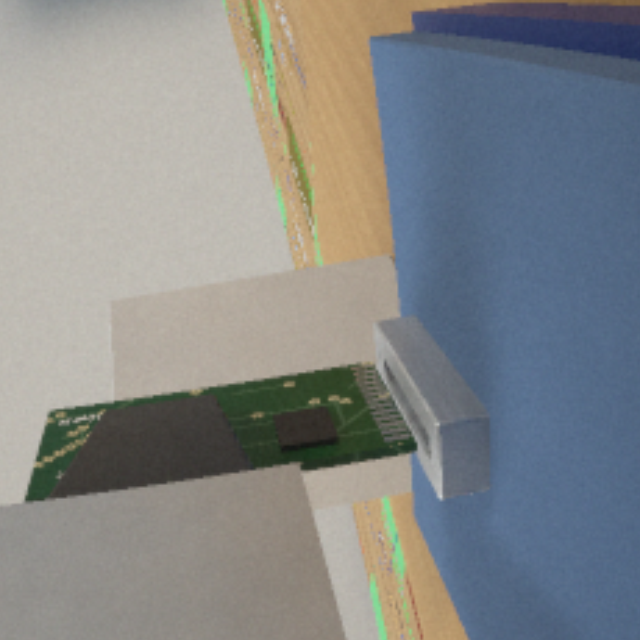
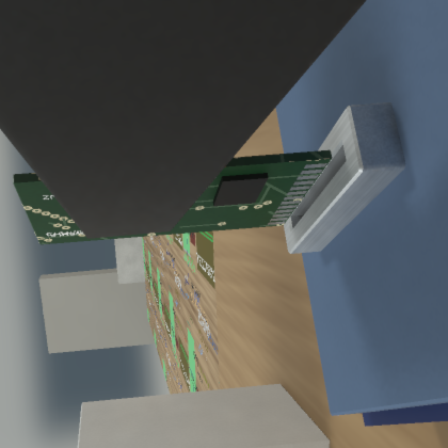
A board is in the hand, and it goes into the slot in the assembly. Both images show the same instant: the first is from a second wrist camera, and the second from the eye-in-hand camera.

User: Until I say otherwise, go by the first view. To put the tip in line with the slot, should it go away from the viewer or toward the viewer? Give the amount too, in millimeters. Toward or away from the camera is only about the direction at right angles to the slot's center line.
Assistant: Toward, 0.1 mm
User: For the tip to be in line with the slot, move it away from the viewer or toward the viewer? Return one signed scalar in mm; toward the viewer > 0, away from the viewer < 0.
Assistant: 0.1
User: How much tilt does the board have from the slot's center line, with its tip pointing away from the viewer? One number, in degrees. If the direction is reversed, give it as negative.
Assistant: 0
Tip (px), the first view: (393, 402)
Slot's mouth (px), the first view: (403, 401)
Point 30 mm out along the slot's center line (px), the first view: (200, 436)
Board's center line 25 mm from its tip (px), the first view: (224, 430)
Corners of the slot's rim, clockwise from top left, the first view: (380, 354), (429, 438), (430, 458), (382, 371)
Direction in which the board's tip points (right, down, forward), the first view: [0.99, -0.15, -0.06]
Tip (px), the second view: (304, 192)
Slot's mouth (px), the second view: (312, 192)
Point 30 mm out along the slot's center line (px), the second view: (155, 205)
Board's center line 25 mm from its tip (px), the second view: (173, 202)
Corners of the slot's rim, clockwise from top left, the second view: (341, 143), (344, 159), (290, 229), (288, 216)
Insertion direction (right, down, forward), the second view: [1.00, -0.09, 0.02]
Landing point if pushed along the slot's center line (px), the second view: (312, 192)
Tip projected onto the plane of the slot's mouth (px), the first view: (403, 400)
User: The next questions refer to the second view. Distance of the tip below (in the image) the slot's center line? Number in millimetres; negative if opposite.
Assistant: 0.0
